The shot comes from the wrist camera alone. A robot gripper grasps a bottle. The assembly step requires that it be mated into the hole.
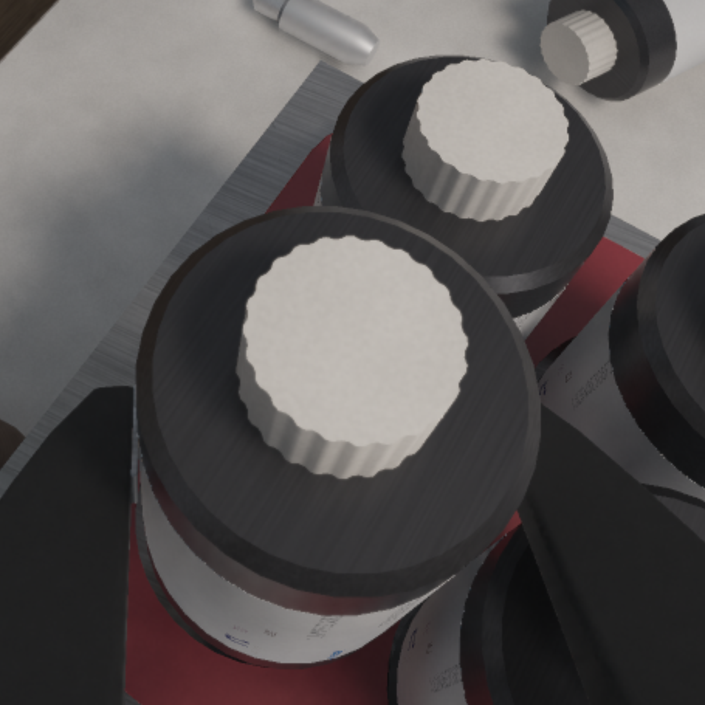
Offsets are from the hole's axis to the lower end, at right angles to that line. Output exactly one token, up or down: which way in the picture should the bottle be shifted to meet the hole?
up

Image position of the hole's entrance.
(269, 518)

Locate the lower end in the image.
(280, 519)

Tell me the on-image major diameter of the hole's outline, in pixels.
283

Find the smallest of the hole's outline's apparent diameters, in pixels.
264

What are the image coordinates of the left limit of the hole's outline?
(135, 518)

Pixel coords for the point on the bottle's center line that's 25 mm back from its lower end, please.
(295, 480)

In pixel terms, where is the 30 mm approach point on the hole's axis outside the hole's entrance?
(285, 475)

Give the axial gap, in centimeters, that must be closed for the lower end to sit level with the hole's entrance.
Unclear when looking along the axis: roughly 0.40 to 2.60 cm. A look from the side would help.

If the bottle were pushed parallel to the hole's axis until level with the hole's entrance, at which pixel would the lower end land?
(270, 542)
